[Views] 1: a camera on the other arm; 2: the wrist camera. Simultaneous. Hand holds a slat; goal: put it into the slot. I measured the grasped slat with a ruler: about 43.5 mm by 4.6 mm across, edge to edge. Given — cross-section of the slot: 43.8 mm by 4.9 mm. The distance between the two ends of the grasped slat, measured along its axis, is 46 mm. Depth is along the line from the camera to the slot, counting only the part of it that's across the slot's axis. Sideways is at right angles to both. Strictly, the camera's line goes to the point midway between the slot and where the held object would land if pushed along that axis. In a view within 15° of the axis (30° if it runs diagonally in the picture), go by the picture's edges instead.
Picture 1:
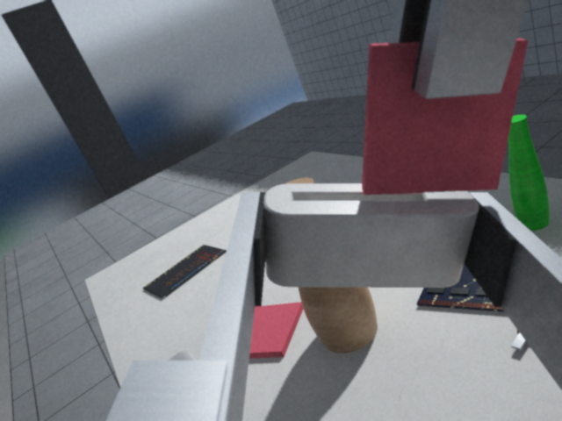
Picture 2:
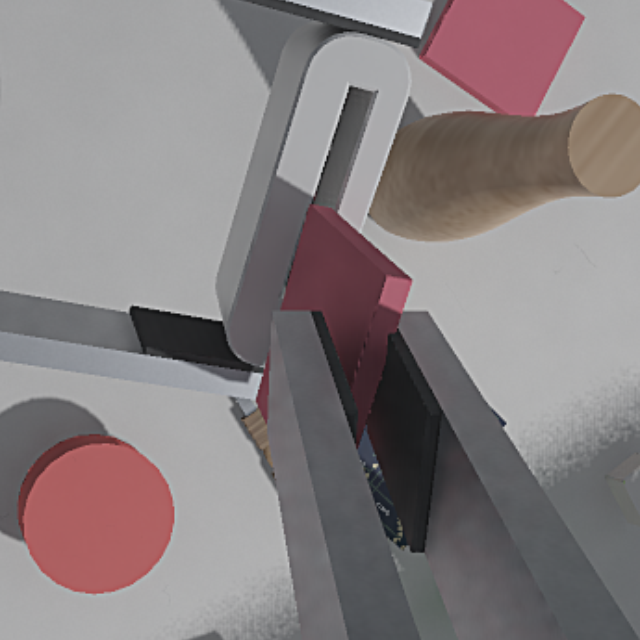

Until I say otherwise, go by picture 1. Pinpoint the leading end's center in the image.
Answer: [428, 189]
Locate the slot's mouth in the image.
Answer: [358, 196]
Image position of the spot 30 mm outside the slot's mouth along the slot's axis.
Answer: [367, 108]
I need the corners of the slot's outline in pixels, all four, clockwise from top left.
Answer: [292, 192], [422, 192], [426, 200], [292, 199]
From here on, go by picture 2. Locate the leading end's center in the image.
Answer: [291, 307]
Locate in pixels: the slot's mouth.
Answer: [326, 199]
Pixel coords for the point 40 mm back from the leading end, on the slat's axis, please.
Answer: [348, 389]
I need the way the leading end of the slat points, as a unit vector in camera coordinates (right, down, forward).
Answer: [-0.13, -0.40, 0.91]
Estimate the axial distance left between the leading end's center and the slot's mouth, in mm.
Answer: 3 mm
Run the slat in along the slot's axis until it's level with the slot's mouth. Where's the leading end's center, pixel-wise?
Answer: [289, 302]
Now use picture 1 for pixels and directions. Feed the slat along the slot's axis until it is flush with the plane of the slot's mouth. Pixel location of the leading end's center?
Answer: [427, 197]
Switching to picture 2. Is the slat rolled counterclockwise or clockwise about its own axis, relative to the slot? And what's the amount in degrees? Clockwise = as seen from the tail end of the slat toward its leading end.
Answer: Counterclockwise, 2 degrees
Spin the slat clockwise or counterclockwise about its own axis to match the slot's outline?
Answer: Clockwise
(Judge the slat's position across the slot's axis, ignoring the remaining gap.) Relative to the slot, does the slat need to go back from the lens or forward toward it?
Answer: Forward toward the lens, 16 mm.
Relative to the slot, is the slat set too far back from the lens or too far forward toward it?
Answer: Too far back from the lens, 16 mm.
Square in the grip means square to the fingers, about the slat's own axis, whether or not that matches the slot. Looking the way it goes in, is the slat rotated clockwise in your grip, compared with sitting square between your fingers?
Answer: Yes
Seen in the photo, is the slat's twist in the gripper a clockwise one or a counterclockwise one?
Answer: It's a clockwise twist.
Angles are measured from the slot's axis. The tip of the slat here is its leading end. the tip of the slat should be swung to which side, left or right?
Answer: right
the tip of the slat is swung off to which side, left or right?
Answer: left
